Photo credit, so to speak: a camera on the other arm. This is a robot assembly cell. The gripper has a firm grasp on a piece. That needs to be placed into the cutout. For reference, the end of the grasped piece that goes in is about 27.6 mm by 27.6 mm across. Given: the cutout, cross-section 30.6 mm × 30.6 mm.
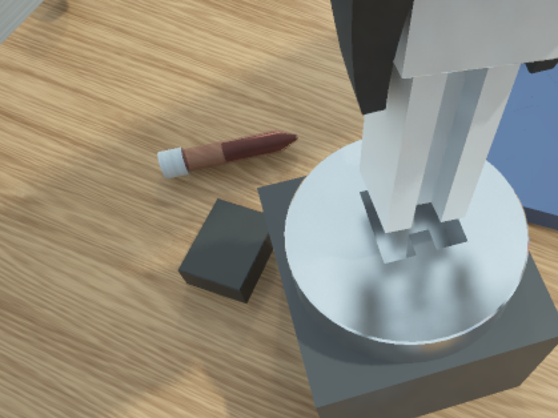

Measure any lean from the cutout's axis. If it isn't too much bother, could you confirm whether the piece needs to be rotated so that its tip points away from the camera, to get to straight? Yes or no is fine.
Yes
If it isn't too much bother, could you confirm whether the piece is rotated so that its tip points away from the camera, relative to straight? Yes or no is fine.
No
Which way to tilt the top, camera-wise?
Toward the camera.
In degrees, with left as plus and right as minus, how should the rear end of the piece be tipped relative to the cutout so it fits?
+4°
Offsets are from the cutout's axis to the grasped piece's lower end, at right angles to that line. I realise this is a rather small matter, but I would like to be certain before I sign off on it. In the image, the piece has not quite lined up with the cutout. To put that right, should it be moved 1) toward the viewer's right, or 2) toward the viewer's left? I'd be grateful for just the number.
1
